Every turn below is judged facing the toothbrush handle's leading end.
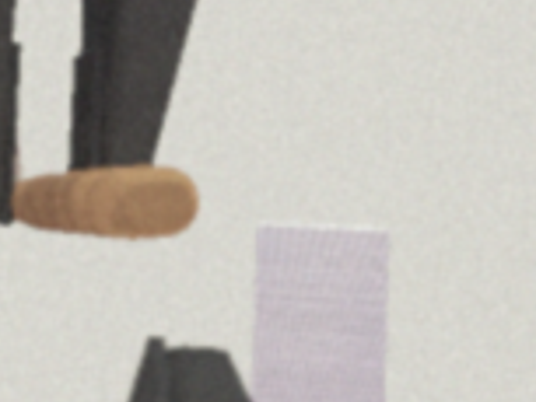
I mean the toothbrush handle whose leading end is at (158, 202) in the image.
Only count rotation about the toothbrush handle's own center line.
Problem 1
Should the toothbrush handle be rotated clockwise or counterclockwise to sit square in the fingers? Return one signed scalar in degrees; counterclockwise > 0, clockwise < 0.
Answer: -8
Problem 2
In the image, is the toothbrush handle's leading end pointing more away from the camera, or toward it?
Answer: Toward
